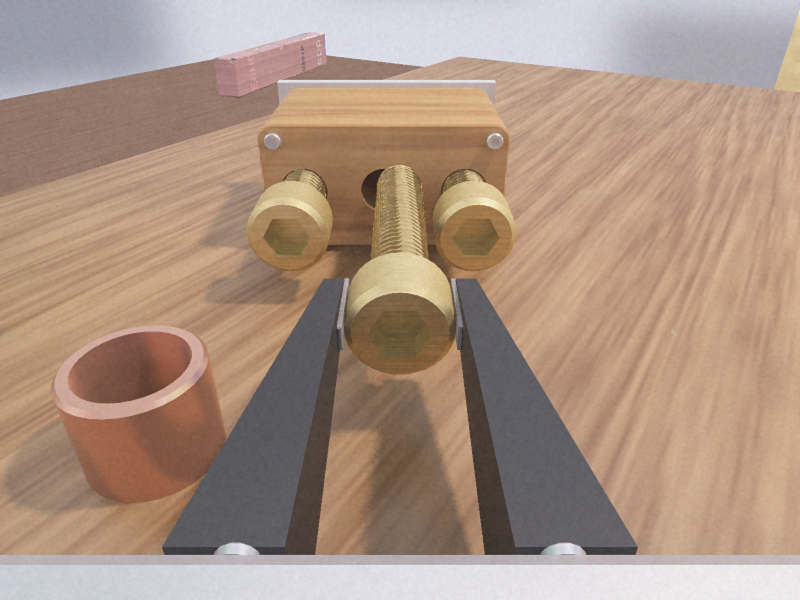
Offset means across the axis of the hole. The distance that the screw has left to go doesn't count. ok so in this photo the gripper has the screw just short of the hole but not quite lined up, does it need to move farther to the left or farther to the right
farther to the left
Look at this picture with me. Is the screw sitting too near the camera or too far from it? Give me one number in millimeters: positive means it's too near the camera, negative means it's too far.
+3 mm
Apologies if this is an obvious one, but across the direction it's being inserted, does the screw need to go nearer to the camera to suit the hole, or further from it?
further
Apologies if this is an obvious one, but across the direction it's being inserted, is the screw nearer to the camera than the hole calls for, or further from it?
nearer
